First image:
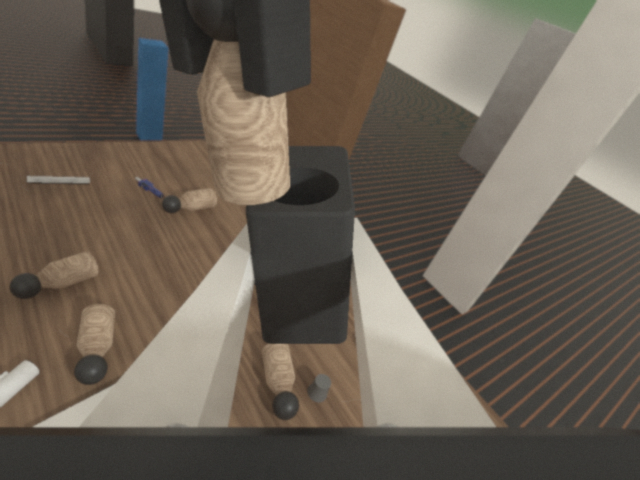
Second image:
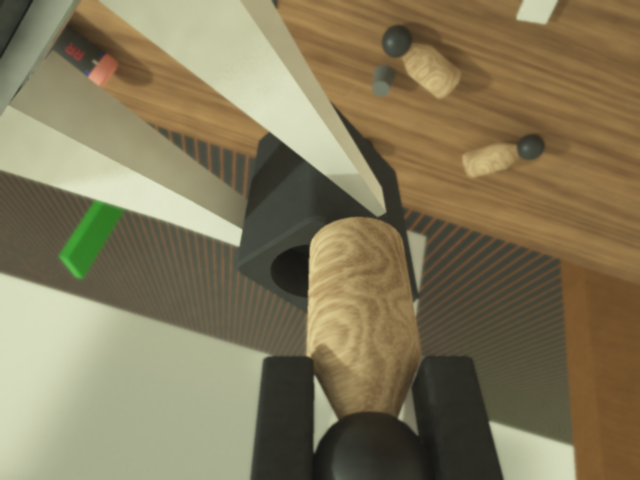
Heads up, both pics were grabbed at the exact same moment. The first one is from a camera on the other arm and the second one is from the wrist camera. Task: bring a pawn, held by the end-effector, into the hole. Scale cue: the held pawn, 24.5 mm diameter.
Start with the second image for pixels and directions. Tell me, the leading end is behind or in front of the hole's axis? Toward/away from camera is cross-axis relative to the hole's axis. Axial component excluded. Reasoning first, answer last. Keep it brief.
The second image: leading end at (356, 248), hole at (314, 273)
The first image: leading end at (253, 186), hole at (300, 185)
Let g be the gap along the axis, d the offset away from the second image's camera, and s the offset to the right in the second image
s ≈ 11.5 mm
In the second image it looks -6.8 mm out along the axis: 0.79 g + 0.61 d - 0.04 s = -6.8
In the first image it looks -15.7 mm across the axis (right is positive): 0.67 d - 0.74 s = -15.7
Solving: g = 0.3 mm, d = -10.7 mm
Answer: in front
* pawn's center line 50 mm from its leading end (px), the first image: (232, 12)
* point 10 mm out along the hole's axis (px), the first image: (299, 157)
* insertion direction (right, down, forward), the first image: [0.00, 0.80, 0.60]
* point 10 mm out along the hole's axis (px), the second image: (314, 303)
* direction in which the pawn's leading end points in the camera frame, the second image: [0.01, -0.74, 0.67]
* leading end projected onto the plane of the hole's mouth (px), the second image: (356, 248)
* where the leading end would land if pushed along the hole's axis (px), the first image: (253, 186)
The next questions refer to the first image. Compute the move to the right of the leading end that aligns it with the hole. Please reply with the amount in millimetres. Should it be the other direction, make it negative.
+15.7
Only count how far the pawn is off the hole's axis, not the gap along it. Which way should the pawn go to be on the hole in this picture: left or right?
right
